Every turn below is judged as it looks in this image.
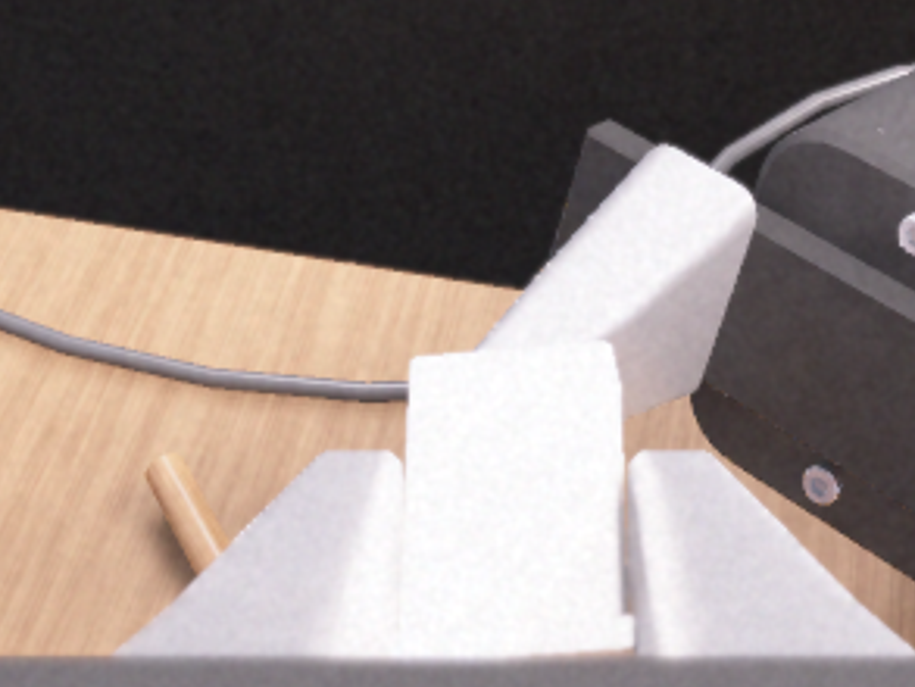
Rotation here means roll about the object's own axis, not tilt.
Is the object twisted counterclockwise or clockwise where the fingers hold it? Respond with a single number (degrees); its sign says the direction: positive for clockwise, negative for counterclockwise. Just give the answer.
-9
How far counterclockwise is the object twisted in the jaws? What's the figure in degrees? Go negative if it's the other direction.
9
